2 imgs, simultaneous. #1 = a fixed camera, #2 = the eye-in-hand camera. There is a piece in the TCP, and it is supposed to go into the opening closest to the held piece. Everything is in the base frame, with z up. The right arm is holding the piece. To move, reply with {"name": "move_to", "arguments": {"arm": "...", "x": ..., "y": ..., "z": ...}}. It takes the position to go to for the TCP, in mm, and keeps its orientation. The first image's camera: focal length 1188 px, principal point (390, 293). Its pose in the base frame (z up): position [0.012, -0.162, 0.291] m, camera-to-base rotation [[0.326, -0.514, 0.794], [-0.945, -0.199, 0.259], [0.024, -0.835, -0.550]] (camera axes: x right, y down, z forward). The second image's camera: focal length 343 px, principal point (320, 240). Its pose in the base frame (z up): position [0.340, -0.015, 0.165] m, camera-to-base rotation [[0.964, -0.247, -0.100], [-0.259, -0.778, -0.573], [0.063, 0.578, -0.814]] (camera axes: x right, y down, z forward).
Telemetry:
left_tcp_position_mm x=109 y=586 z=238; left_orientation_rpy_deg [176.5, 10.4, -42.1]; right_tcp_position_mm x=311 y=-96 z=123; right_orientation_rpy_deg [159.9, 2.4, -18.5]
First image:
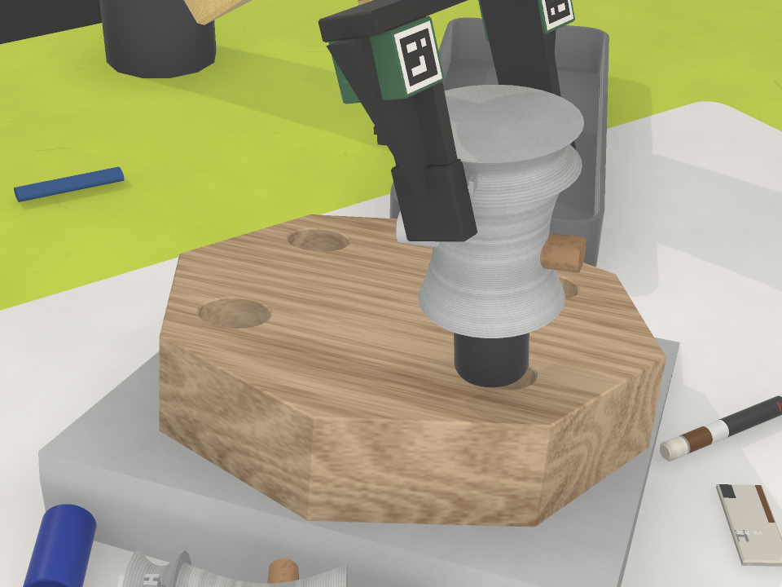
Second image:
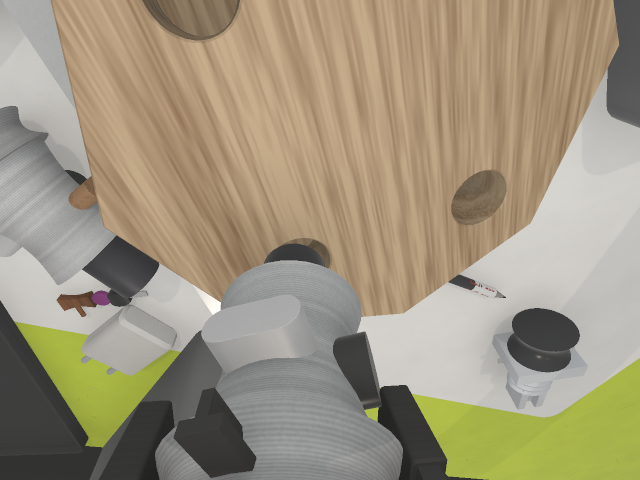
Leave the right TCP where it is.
{"name": "move_to", "arguments": {"arm": "right", "x": 311, "y": -96, "z": 123}}

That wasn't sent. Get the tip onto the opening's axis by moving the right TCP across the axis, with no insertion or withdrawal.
{"name": "move_to", "arguments": {"arm": "right", "x": 314, "y": -98, "z": 123}}
